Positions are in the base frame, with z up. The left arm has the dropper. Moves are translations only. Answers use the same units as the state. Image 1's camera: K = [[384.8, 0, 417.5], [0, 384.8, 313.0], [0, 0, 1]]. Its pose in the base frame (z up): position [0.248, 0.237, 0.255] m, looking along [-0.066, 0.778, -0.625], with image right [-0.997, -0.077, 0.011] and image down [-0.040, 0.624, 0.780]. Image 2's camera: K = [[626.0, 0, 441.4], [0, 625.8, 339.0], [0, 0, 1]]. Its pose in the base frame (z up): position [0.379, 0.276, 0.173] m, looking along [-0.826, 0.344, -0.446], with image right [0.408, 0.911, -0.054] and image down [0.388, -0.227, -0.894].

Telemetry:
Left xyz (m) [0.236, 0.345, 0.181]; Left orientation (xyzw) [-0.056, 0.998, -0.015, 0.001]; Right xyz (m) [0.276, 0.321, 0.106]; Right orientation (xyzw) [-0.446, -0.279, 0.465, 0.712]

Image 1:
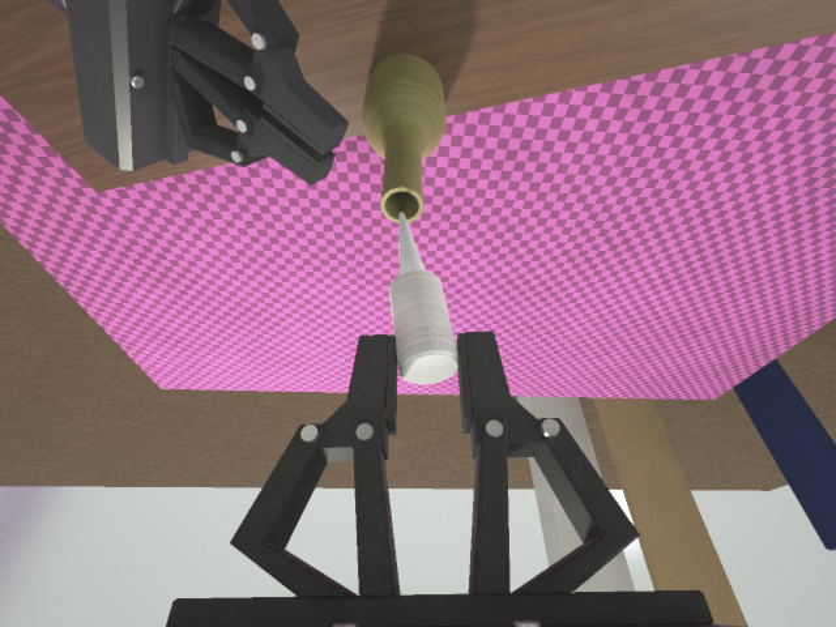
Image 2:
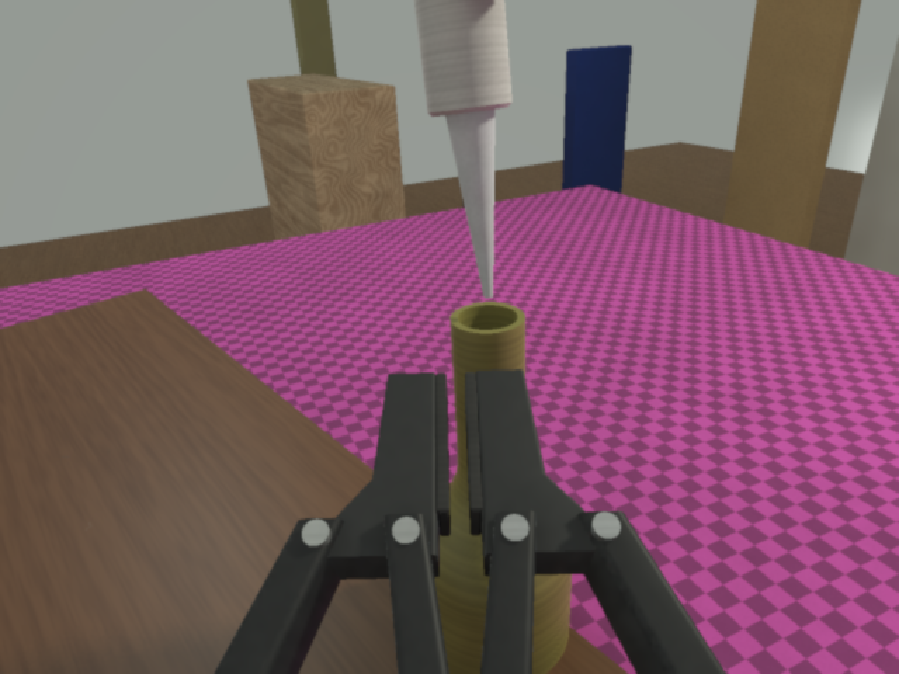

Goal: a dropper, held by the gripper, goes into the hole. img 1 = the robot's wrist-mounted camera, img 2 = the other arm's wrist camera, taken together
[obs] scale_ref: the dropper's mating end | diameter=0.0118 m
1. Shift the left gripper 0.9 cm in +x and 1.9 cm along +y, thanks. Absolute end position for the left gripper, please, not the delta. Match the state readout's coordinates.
[0.245, 0.364, 0.181]
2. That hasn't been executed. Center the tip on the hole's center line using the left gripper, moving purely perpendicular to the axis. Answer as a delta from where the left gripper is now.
[0.000, 0.000, 0.000]
